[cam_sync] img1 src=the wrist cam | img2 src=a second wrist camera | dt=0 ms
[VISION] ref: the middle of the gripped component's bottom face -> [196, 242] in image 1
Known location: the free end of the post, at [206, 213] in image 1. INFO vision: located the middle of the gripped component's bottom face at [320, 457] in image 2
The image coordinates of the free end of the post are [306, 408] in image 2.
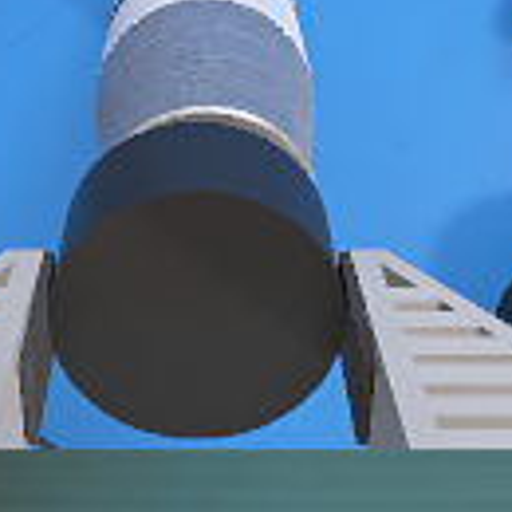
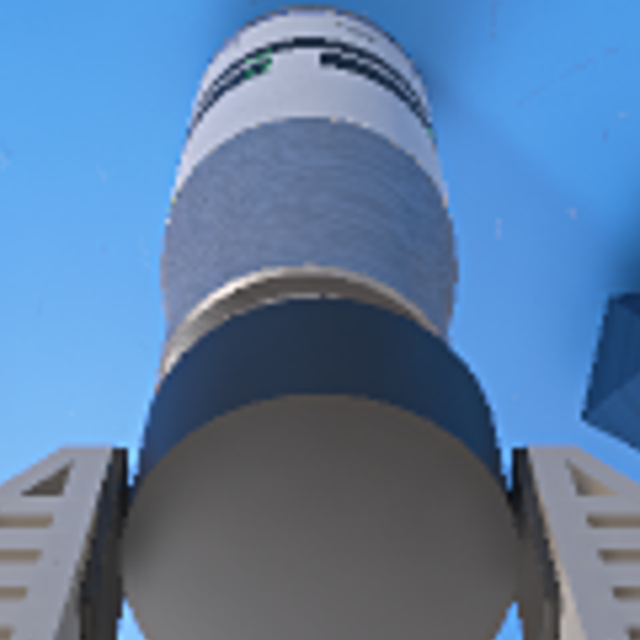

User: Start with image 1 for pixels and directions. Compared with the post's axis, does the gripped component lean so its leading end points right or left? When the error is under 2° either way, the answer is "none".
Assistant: none
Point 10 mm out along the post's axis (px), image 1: [207, 246]
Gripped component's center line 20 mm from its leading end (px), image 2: [320, 567]
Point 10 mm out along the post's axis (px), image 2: [306, 454]
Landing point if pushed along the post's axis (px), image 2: [320, 412]
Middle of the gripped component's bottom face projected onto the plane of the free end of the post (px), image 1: [196, 209]

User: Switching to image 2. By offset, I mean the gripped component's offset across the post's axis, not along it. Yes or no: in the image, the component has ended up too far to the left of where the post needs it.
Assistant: No
